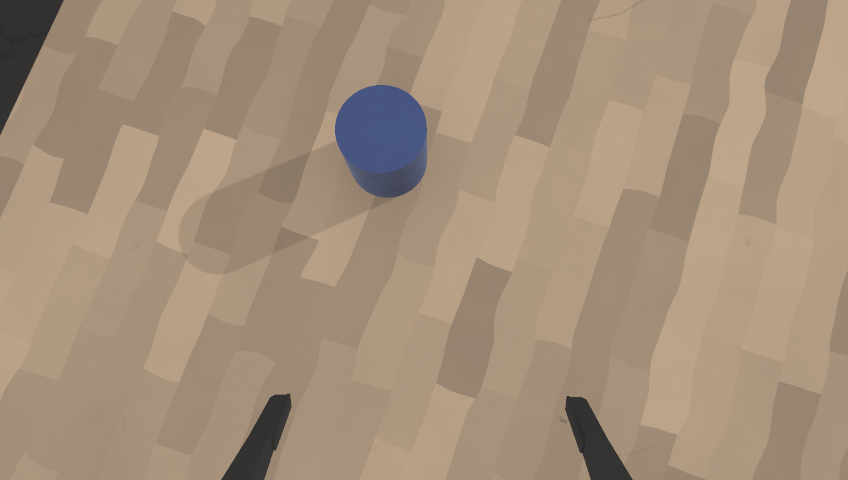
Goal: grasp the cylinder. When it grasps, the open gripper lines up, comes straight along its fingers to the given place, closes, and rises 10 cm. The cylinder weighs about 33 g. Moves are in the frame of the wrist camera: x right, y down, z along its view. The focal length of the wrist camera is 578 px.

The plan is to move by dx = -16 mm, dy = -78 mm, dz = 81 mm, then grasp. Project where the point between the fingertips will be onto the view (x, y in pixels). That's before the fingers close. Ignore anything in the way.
[386, 151]

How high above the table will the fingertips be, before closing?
23 mm

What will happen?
It's held firmly, and lifts cleanly.
